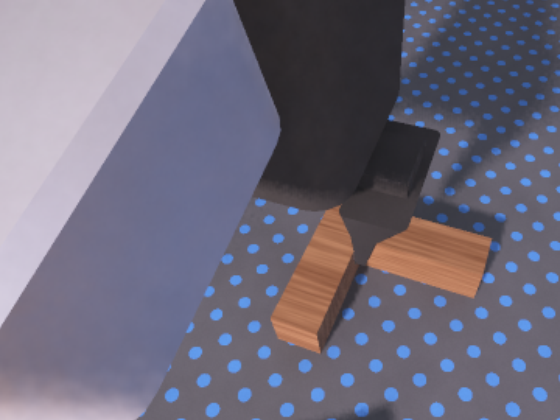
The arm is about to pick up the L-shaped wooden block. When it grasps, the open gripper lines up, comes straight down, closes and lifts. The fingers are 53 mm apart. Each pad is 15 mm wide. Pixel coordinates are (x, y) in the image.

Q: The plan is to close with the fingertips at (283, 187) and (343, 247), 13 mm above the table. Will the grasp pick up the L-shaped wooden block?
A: No.
